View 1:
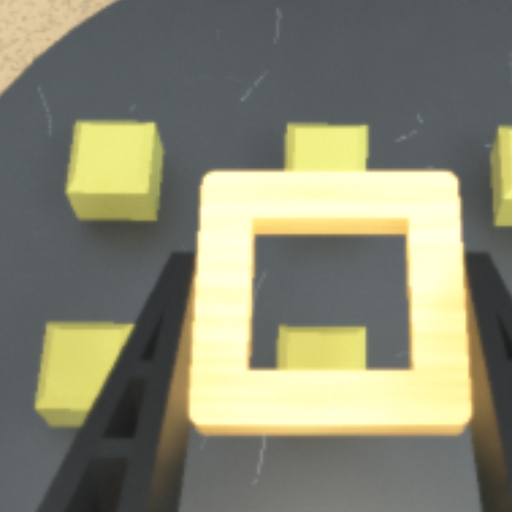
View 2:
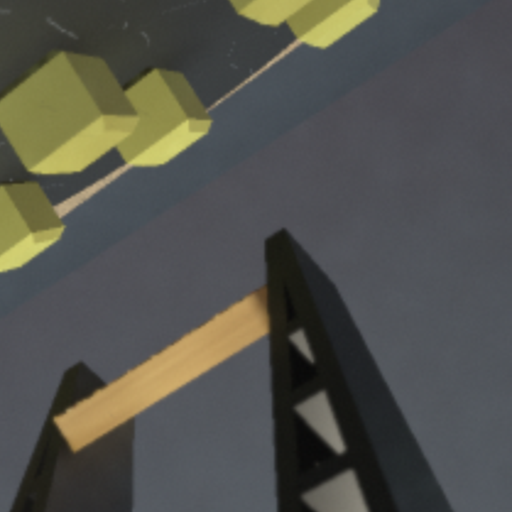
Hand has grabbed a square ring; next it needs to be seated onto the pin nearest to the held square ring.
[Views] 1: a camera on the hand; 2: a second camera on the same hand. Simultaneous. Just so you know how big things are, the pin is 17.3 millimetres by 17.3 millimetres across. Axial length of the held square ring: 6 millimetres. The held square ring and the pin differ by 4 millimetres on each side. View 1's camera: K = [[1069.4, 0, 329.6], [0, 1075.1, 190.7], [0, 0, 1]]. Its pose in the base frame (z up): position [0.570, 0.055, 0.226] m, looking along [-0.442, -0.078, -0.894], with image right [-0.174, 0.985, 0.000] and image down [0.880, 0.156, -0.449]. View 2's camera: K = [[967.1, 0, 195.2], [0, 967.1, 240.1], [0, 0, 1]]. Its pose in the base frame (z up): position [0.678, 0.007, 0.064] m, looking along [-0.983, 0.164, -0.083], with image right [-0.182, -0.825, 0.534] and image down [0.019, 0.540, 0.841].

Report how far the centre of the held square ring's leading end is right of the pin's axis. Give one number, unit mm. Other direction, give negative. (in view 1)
1.6
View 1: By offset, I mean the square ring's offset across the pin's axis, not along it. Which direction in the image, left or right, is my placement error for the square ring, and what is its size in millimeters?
Right, 1.6 mm
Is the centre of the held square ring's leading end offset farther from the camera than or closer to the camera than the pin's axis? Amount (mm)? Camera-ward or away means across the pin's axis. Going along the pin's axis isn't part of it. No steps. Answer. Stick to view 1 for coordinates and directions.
closer, 1.7 mm
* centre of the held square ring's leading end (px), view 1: x=330, y=305
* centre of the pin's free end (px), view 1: x=321, y=366
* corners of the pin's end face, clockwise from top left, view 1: x=288, y=332, x=356, y=333, x=355, y=400, x=285, y=399
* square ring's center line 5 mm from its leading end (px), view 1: x=330, y=294
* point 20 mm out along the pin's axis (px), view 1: x=320, y=331
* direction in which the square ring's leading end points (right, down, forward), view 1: [0.00, 0.45, 0.89]
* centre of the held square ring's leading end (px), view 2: x=190, y=332
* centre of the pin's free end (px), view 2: x=91, y=152
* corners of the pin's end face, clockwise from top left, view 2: x=47, y=174, x=104, y=131, x=133, y=131, x=79, y=171
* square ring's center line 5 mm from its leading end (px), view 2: x=205, y=356
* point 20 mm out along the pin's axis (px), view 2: x=150, y=245
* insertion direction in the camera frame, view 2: [-0.53, -0.84, 0.08]
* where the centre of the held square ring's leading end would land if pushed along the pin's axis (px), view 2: x=80, y=157
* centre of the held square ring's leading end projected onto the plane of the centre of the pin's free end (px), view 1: x=330, y=374
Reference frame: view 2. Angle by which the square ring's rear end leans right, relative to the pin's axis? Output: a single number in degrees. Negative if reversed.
0
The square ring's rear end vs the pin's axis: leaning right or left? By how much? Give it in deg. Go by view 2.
0°
